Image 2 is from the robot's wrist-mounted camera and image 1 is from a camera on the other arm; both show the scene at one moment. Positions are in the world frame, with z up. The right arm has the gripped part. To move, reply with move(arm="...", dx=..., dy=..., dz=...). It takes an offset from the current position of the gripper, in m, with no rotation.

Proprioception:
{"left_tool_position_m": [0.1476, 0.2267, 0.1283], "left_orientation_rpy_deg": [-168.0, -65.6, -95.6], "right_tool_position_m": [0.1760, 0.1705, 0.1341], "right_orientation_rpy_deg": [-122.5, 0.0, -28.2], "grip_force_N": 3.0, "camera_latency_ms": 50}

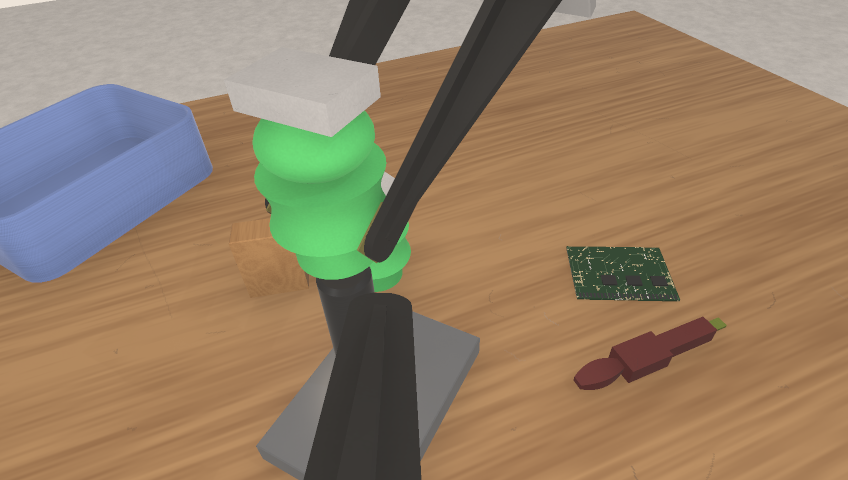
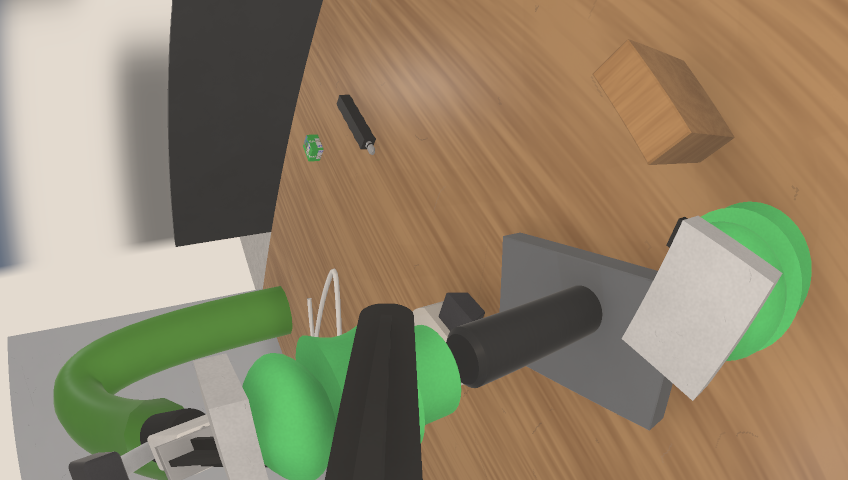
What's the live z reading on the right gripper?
0.1341 m
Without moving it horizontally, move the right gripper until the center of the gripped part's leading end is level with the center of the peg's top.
move(arm="right", dx=0.0000, dy=0.0000, dz=-0.0119)
